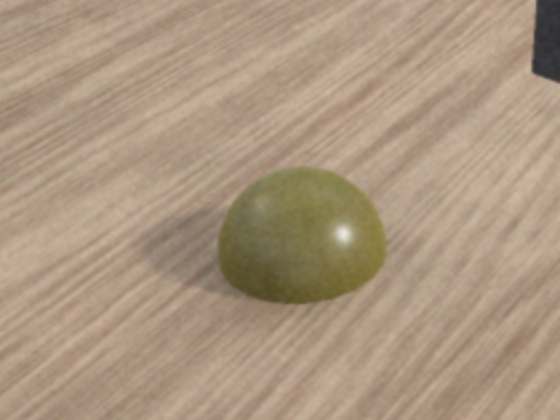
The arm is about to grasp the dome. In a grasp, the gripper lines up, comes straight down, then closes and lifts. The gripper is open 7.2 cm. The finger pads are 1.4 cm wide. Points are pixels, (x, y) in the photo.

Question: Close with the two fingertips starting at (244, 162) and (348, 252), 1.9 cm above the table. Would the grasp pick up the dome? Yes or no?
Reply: No
